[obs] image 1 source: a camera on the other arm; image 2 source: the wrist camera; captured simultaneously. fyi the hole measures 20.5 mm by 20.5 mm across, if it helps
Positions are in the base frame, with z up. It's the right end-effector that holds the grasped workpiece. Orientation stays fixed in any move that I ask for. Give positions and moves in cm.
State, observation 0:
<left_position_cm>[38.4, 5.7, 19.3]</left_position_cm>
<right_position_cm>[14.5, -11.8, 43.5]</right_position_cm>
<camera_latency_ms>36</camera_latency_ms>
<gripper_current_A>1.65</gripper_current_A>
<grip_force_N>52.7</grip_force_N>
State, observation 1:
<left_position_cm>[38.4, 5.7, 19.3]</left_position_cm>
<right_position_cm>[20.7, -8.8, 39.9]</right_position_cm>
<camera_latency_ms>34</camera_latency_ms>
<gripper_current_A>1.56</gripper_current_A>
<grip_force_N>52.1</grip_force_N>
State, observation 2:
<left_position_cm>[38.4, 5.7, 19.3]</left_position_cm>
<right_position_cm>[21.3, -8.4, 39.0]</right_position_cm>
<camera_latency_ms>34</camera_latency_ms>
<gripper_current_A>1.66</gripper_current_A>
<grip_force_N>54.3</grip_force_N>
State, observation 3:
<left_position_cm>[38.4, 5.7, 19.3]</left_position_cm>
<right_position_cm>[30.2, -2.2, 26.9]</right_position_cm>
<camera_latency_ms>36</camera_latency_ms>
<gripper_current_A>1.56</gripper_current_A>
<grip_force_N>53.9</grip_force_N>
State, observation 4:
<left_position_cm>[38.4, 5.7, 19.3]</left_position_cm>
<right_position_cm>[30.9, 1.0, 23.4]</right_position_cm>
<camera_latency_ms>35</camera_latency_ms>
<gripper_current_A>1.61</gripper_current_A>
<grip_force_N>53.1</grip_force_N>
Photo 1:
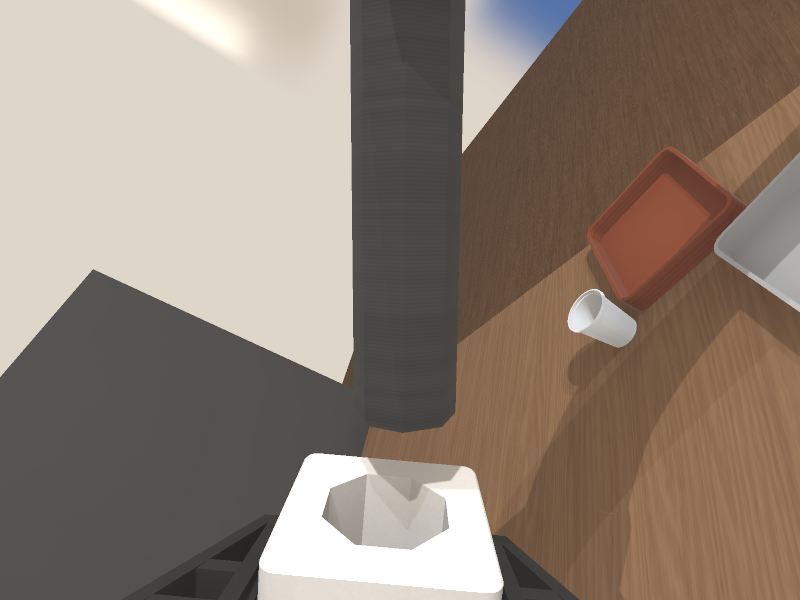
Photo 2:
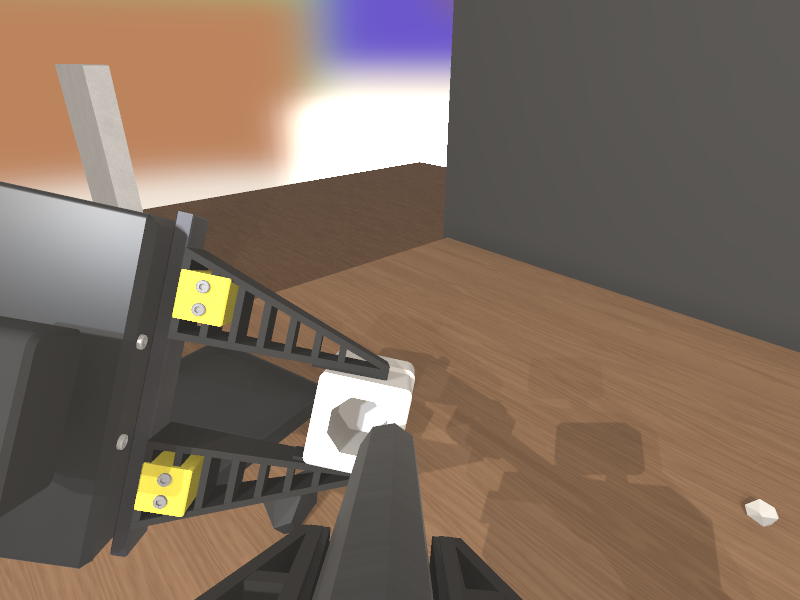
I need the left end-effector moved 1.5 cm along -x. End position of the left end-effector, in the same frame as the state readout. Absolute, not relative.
[36.9, 5.7, 19.3]
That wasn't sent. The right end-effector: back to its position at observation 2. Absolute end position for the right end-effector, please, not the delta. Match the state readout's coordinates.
[21.3, -8.4, 39.0]
